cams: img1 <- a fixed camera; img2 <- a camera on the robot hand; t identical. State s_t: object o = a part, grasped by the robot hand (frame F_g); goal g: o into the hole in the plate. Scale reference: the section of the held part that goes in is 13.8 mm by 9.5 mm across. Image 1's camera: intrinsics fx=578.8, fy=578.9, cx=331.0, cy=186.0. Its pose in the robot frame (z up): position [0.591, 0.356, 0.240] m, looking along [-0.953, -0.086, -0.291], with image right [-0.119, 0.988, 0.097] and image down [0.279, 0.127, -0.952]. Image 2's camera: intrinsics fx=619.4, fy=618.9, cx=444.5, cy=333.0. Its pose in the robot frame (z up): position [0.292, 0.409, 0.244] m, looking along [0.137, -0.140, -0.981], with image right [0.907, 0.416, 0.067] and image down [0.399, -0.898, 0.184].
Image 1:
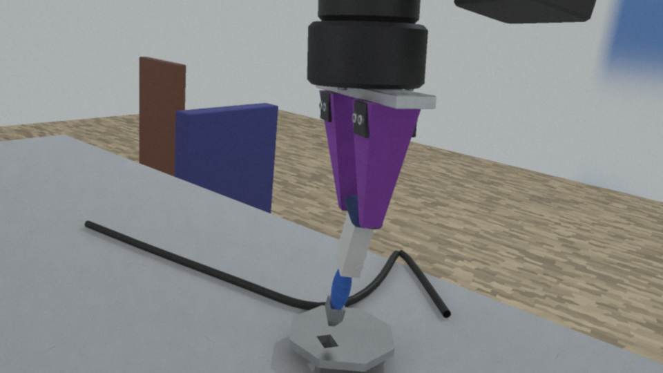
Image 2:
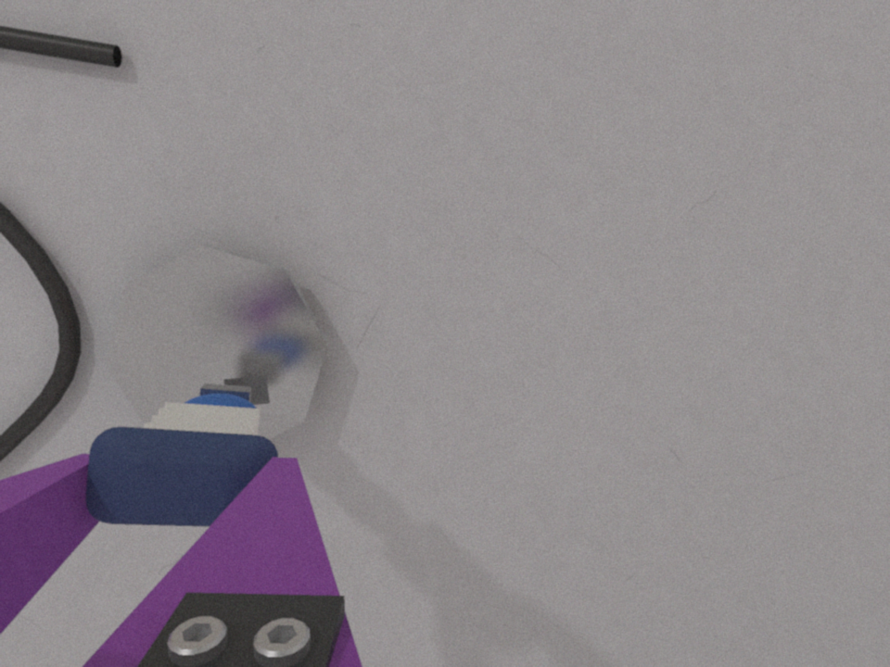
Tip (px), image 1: [330, 323]
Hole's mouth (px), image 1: [327, 341]
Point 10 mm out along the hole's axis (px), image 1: [329, 327]
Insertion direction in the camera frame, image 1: [-0.10, 0.95, 0.29]
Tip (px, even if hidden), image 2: [229, 395]
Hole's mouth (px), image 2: [246, 391]
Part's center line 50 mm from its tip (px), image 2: [208, 435]
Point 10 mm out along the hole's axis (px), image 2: [239, 400]
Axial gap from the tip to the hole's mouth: 11 mm
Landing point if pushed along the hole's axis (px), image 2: [238, 386]
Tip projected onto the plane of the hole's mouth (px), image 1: [329, 338]
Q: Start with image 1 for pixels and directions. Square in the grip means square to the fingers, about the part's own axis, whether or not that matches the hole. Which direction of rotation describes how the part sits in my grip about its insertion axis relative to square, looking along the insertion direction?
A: Clockwise
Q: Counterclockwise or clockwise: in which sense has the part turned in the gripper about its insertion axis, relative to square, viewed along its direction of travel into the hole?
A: Clockwise
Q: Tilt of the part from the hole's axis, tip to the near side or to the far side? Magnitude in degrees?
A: Far side, 7°
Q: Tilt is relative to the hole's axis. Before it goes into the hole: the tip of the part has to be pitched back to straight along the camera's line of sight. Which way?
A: Toward the lens
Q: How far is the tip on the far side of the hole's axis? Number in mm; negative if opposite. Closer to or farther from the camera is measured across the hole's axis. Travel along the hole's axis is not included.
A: 3
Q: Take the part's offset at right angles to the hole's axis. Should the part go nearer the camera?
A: Yes
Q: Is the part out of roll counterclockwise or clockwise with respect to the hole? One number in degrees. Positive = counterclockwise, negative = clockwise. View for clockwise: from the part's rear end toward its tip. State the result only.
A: -13
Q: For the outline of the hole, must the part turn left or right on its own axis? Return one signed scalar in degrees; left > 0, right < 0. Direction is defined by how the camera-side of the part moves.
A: -13
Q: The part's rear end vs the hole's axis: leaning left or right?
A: Right
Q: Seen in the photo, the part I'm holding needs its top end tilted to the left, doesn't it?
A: Yes
